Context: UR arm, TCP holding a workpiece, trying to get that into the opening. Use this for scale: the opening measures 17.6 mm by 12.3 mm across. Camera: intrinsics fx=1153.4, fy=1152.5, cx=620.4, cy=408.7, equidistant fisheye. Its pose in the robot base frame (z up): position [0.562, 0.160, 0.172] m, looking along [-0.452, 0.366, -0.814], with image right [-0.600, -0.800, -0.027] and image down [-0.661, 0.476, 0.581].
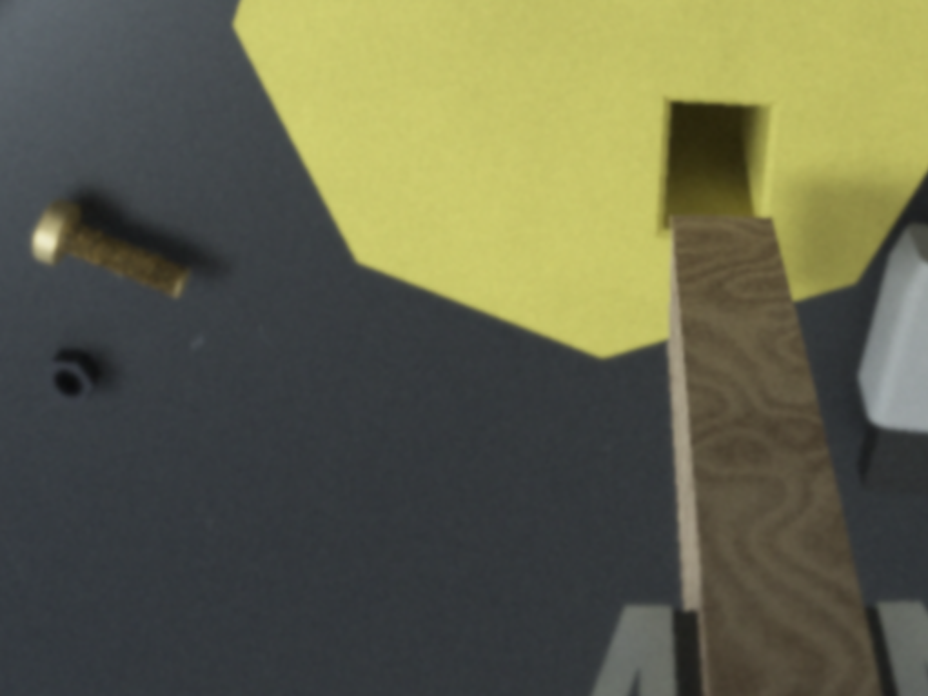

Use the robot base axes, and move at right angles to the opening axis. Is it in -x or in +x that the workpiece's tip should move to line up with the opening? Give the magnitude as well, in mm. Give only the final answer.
+x, 7 mm

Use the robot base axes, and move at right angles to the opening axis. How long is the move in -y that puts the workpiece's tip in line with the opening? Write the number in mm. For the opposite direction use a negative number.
5

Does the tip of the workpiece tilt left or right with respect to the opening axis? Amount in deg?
Left, 1 degree

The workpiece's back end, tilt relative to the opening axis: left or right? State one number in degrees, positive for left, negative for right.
-1

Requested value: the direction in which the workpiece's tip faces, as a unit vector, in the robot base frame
[0.02, 0.02, -1.00]

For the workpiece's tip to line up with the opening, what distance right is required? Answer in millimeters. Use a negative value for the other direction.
1

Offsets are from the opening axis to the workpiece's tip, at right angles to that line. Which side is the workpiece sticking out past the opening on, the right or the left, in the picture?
left

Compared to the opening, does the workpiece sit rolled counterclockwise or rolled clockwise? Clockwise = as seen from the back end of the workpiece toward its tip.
Counterclockwise

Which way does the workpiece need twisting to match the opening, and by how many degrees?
Clockwise, 2°

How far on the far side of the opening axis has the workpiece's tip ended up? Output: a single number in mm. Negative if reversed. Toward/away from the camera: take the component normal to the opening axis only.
8

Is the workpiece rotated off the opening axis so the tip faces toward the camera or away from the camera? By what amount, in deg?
Toward, 1 degree

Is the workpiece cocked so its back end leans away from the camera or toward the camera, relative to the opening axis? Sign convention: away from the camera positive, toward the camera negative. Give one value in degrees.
1

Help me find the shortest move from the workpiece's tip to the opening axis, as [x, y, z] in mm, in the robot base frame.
[6.6, -4.9, 0.0]

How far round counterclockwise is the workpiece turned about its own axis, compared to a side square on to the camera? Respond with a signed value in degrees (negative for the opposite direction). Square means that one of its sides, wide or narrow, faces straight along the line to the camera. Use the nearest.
-10
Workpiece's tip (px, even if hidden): (718, 277)
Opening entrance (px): (716, 171)
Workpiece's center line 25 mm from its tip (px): (736, 402)
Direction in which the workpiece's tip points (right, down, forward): [0.00, -0.59, 0.81]
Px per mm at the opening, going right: 8.1
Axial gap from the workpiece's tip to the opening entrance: 12 mm
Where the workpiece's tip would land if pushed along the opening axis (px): (713, 231)
